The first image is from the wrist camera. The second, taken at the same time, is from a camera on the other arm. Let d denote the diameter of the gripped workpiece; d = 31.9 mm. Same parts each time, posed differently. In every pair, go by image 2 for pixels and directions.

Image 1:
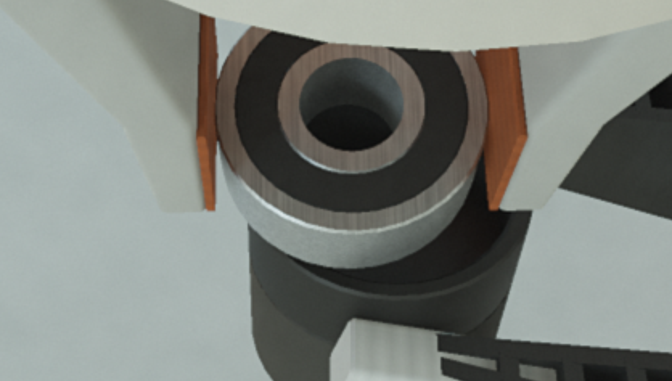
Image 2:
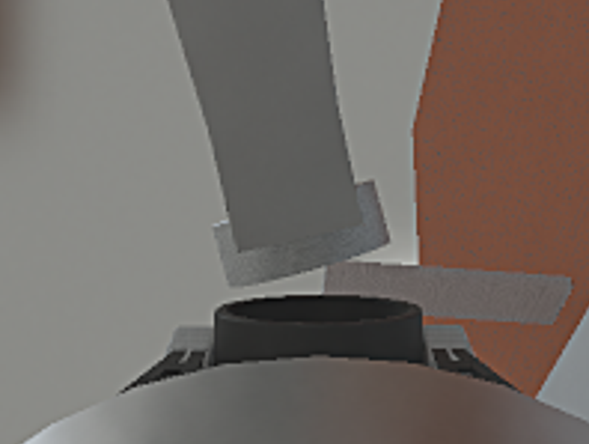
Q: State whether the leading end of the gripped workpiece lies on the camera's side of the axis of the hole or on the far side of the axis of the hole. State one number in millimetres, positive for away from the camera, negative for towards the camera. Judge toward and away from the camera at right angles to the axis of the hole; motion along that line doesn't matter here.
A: +5.9
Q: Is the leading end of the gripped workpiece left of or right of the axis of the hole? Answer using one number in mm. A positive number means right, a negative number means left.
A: -1.6
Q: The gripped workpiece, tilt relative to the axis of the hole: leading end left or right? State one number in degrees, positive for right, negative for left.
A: +15
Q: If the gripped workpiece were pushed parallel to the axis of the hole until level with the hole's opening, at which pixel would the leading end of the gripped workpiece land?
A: (310, 303)
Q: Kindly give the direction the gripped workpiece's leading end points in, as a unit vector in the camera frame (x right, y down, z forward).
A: [0.27, 0.96, 0.02]

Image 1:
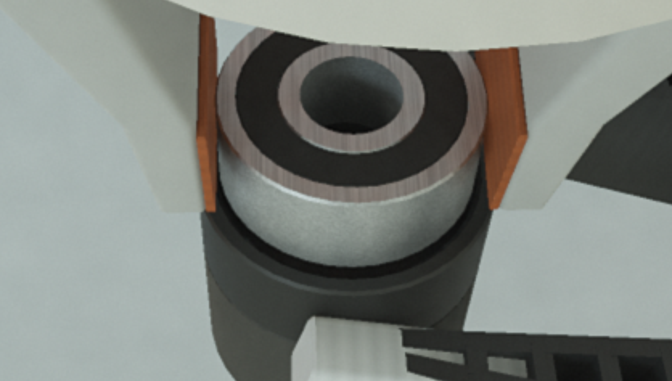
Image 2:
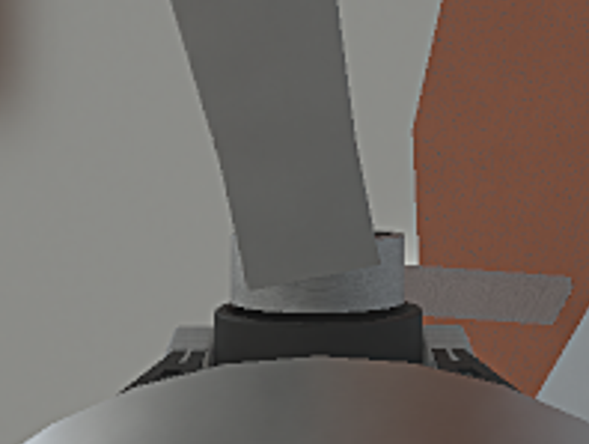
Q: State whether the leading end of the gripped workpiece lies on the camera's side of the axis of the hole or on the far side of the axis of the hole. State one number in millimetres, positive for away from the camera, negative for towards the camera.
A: +0.1
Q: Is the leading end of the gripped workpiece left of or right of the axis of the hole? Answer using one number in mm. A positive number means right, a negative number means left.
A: -0.1
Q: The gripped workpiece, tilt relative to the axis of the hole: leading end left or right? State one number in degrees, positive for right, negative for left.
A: 0
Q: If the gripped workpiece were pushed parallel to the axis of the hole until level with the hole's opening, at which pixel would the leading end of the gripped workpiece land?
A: (318, 307)
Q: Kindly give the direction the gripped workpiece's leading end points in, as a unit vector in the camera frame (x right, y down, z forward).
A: [0.00, 1.00, 0.03]

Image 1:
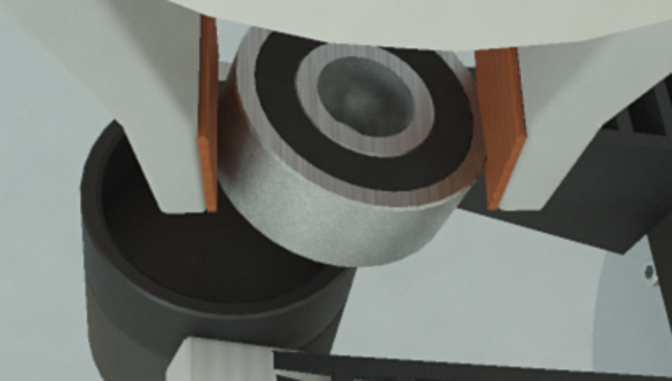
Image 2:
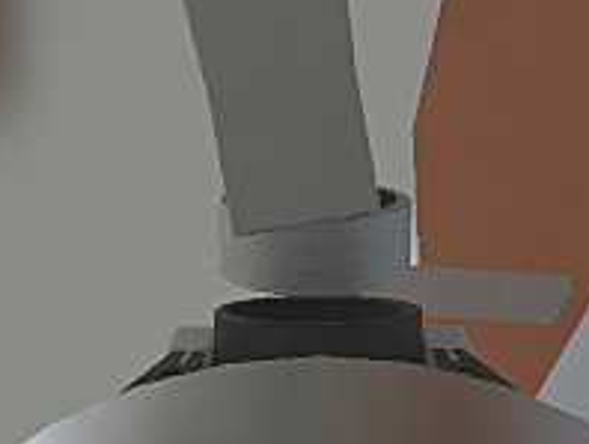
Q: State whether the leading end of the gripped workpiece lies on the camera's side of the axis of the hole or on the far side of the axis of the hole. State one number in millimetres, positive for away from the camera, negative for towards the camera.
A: -12.5
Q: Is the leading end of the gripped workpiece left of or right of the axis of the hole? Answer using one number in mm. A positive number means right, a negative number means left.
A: -0.6
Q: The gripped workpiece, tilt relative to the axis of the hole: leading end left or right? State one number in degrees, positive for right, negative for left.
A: 0
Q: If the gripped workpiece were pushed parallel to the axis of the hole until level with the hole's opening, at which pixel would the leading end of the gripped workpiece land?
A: (315, 318)
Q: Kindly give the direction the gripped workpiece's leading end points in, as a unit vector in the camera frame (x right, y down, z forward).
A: [0.00, 0.98, 0.21]
